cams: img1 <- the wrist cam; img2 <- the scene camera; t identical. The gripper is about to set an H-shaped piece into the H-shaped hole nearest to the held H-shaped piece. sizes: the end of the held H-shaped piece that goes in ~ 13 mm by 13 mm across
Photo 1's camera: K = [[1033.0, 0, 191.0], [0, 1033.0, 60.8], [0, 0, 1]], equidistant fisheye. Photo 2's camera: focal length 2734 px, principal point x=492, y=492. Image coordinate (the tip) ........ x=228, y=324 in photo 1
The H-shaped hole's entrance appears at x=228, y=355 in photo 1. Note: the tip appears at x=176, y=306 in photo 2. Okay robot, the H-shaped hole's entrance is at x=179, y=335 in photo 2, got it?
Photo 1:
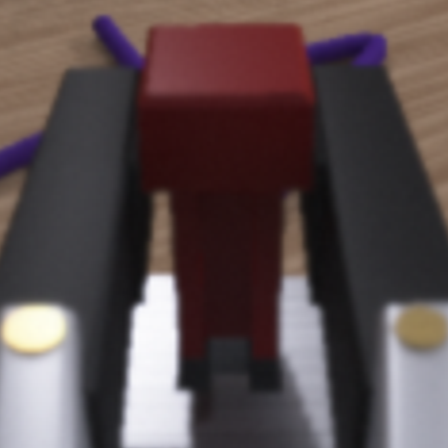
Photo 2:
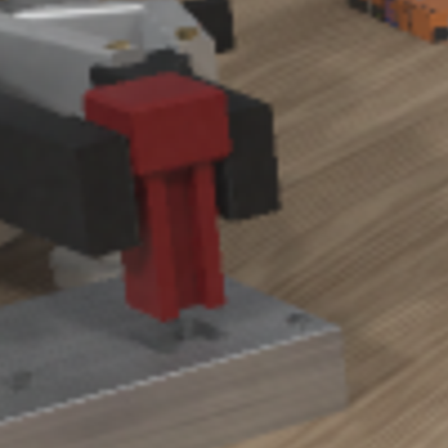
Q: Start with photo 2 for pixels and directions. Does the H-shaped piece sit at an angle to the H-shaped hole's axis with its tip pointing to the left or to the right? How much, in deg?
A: 0°
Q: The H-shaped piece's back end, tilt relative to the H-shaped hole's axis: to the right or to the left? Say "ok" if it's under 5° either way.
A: ok
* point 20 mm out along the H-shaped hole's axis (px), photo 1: x=228, y=239
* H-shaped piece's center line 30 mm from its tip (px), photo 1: x=226, y=131
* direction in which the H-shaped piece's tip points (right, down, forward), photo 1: [0.03, 0.88, 0.47]
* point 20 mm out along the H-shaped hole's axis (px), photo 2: x=167, y=229
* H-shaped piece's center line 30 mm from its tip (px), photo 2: x=158, y=143
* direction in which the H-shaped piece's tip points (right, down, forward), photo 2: [0.06, 0.92, 0.39]
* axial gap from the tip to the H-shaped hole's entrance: 5.6 mm
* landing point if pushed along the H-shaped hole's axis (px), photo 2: x=179, y=335
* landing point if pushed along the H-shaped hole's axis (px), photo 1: x=228, y=355
